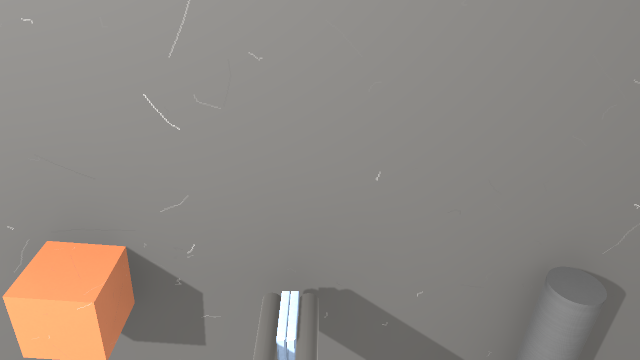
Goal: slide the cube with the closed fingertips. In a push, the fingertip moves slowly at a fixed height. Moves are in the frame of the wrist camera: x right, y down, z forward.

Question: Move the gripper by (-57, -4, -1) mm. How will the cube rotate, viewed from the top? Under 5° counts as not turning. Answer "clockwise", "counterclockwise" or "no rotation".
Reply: no rotation

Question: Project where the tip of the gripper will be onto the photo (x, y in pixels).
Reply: (100, 297)

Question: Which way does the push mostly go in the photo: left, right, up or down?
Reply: left

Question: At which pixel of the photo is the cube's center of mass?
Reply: (76, 300)

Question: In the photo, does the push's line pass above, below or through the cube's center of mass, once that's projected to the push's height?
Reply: Through it
